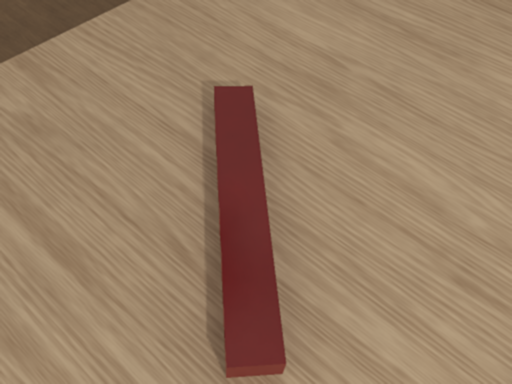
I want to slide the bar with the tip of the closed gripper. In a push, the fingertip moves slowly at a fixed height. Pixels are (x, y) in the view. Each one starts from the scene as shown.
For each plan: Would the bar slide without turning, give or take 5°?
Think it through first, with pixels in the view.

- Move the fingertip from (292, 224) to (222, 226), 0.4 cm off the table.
Center of mass: (242, 204)
Looking along the push, its line passes 1.4 cm left of the center of mass.
Pushing on the left turns it clockwise.
Answer: No.

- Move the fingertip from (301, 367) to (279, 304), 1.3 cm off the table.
Center of mass: (242, 204)
The line of the push goes through the center of mass.
That leaves almost no lever to turn it.
Answer: Yes.
